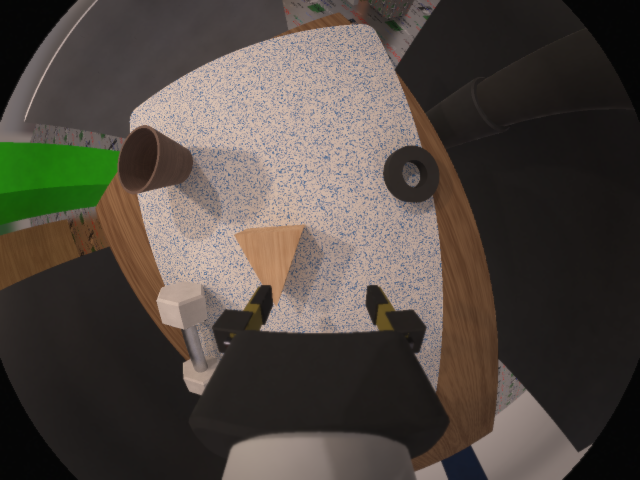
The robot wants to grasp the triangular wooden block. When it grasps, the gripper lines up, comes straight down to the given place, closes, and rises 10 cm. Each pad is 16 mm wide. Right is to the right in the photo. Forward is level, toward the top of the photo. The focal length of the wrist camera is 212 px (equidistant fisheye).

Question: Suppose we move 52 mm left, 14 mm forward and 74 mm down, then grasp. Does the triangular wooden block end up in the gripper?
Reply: Yes
